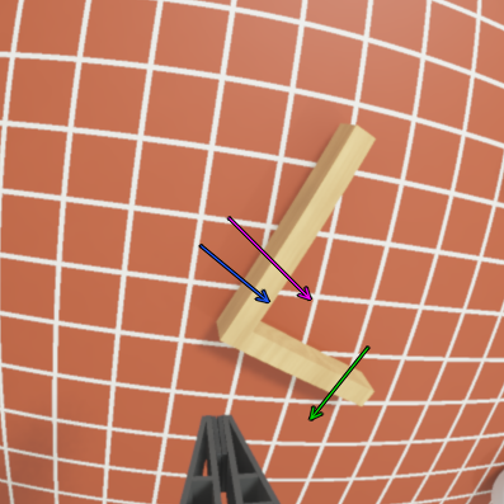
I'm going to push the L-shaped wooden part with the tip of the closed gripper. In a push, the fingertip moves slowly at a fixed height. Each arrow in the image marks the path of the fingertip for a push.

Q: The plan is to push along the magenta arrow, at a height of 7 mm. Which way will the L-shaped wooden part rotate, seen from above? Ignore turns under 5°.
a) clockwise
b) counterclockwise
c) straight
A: c
